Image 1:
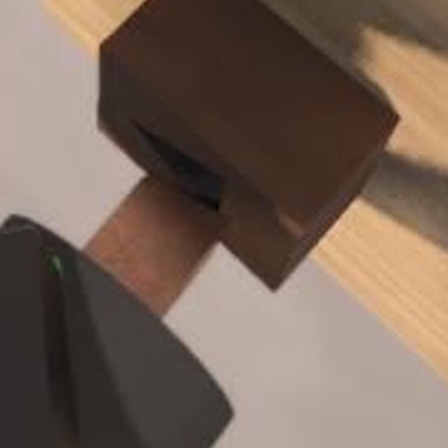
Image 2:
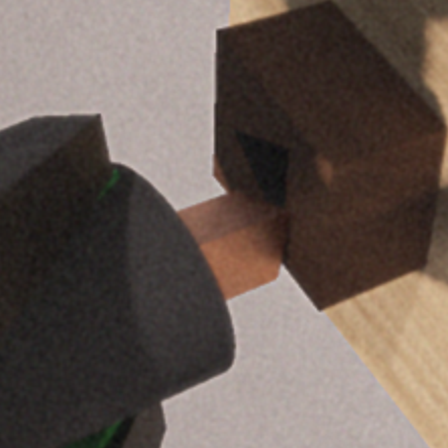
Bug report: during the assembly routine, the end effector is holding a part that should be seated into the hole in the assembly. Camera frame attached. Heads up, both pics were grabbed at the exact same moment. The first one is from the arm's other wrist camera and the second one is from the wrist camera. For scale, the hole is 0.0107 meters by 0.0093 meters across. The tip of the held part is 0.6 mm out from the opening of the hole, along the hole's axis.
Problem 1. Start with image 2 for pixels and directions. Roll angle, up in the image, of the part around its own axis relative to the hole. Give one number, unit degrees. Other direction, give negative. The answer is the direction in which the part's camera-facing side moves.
-3
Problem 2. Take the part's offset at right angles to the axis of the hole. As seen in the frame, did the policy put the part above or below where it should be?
Below
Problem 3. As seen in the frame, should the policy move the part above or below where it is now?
Above
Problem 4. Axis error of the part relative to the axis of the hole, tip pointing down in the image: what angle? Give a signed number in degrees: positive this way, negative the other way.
-1
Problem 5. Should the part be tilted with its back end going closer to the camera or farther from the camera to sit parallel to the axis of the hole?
farther
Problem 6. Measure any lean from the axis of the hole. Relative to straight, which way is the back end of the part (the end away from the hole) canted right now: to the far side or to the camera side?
Camera side
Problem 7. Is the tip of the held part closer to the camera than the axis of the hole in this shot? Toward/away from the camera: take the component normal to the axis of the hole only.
no
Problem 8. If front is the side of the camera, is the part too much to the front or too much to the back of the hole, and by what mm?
Too much to the back, 3 mm.
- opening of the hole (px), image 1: (189, 174)
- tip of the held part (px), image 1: (197, 214)
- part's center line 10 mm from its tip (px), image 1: (114, 317)
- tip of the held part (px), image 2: (269, 226)
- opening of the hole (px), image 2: (268, 172)
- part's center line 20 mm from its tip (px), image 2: (36, 316)
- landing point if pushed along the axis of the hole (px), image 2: (275, 224)
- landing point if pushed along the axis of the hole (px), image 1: (202, 209)
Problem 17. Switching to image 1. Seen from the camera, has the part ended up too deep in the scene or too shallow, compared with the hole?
Too deep
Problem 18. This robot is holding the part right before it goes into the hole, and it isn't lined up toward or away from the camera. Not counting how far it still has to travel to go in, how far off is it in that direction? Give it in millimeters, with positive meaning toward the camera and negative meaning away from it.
-5 mm
